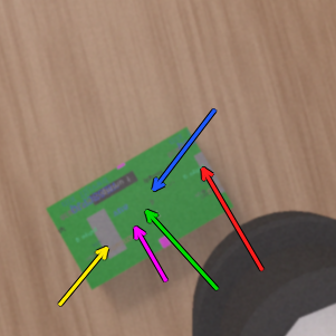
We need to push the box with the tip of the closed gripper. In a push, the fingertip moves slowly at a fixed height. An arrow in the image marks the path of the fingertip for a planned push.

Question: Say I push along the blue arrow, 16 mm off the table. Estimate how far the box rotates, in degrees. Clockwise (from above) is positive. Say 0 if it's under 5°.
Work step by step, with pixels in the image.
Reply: The push goes from (214, 110) to (154, 189).
In the image, it goes mostly down.
The center of mass is at (141, 206).
The push's line passes through the center of mass.
Pushing down, through the center of mass, slides it with almost no turn.
Answer: 0
